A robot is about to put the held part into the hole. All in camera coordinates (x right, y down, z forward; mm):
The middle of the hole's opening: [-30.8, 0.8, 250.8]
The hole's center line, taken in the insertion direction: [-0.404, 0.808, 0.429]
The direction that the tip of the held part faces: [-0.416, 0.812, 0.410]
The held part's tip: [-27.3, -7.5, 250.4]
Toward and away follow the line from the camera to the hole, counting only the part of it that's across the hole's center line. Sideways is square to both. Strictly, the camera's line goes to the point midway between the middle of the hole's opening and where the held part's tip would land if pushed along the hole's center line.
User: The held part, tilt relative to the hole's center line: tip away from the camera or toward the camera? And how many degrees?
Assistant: Toward, 1°
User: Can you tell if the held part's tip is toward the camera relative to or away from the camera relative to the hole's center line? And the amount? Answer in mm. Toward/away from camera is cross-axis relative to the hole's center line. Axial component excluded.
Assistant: Away, 4 mm
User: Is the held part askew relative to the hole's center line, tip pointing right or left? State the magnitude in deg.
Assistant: Left, 1°
